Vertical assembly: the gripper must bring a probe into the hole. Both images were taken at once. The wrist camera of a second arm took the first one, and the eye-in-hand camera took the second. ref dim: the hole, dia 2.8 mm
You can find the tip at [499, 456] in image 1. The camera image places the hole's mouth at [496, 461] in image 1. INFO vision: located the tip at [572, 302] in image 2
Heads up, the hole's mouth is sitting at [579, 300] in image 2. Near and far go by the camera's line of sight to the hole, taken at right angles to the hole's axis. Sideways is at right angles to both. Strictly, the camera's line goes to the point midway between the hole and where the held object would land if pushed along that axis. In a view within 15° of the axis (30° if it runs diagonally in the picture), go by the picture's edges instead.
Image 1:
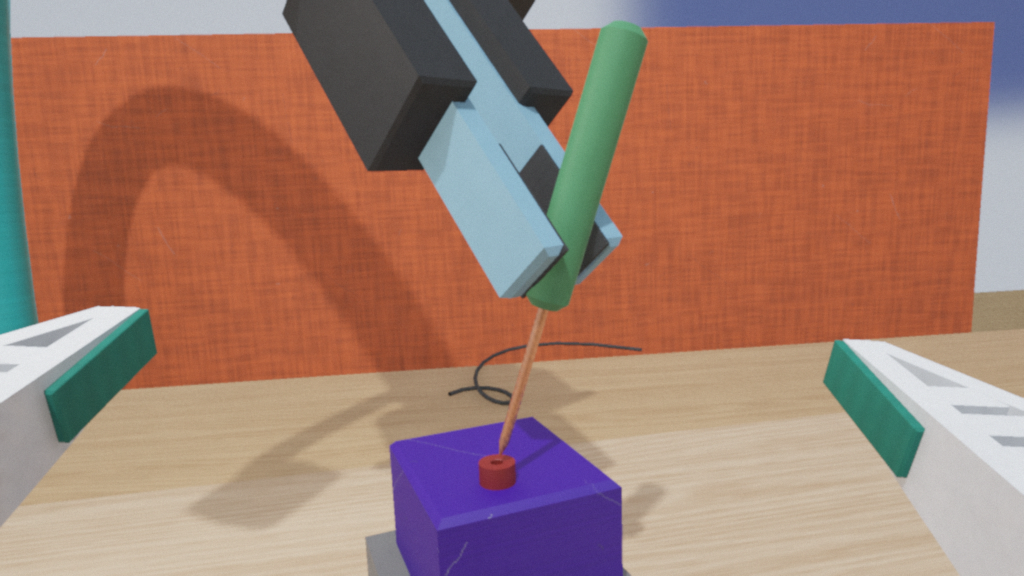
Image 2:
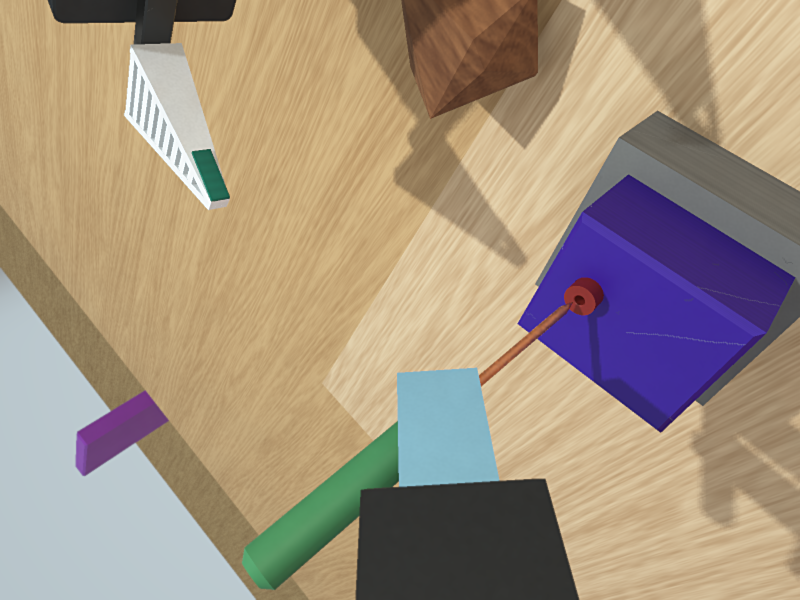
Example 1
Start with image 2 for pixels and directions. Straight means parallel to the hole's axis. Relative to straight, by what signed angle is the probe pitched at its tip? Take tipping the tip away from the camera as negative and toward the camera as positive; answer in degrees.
+18°
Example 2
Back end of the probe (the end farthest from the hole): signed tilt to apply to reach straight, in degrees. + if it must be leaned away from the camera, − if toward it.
-18°
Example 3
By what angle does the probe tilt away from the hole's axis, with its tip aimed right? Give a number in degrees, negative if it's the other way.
4
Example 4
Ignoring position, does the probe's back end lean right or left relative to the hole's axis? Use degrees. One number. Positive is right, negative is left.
-4
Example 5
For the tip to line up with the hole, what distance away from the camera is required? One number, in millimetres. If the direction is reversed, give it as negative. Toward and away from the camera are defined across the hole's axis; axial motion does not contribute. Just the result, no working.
-0.6
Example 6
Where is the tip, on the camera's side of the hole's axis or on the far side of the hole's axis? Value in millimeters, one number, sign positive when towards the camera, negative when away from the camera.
-0.6
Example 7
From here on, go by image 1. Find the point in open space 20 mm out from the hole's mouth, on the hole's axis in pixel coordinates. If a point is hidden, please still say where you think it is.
[493, 377]
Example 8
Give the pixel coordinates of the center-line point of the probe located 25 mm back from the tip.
[530, 353]
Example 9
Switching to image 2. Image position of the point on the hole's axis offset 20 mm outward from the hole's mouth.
[541, 339]
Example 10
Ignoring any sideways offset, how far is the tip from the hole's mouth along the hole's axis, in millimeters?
1.7 mm
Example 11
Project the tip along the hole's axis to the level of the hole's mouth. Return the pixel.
[575, 299]
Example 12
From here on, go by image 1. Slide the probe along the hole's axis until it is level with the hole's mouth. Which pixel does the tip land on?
[500, 463]
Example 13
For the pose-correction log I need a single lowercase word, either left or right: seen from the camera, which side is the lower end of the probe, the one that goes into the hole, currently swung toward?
left
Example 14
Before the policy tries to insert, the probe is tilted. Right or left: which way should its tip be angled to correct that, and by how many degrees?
Right, 18 degrees
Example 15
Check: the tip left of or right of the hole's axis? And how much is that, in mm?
0.7 mm right
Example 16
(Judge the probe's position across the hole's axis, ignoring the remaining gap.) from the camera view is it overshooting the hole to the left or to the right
to the right
